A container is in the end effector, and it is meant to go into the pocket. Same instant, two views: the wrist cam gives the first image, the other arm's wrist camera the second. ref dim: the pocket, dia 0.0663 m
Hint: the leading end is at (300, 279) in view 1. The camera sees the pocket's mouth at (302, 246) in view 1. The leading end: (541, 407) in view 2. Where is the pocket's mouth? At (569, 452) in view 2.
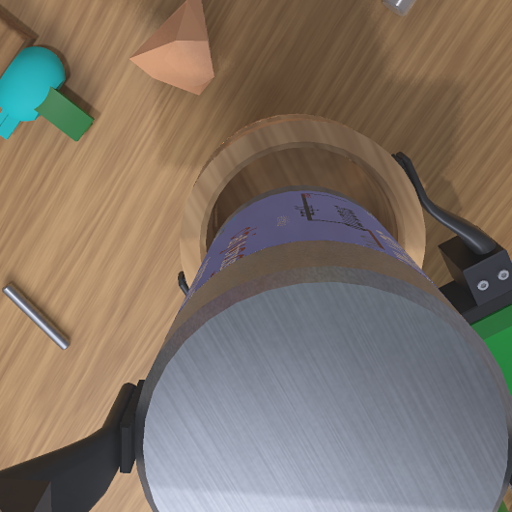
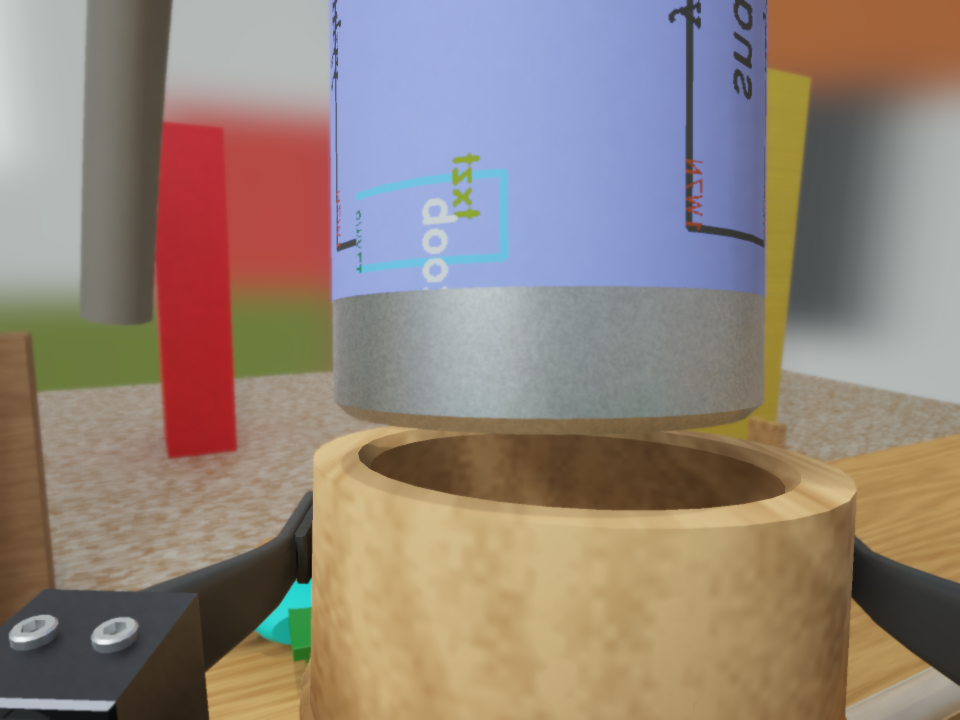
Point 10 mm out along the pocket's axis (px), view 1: (304, 252)
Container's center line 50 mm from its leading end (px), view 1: (307, 332)
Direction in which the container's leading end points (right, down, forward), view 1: [0.04, -0.24, 0.97]
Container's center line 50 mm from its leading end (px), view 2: (541, 84)
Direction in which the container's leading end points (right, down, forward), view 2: [0.00, 1.00, 0.03]
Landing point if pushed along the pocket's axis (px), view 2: (540, 461)
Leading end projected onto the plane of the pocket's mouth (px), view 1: (298, 273)
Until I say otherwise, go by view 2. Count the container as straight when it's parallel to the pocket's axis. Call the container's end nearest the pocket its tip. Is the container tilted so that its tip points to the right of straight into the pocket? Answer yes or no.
yes
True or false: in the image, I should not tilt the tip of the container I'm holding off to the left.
False
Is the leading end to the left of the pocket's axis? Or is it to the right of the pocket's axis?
Left
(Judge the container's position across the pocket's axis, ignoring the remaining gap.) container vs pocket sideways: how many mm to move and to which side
4.7 mm, right
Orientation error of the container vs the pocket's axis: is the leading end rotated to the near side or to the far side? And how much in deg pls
Near side, 1°
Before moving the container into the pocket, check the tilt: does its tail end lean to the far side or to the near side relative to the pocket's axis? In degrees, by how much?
Far side, 1°
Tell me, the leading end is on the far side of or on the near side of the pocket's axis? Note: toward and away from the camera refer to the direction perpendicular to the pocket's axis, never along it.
Near side
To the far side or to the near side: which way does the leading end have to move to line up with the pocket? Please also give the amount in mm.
Far side, 8.5 mm
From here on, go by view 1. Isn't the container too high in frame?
No
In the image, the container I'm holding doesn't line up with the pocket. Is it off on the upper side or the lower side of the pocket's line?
lower
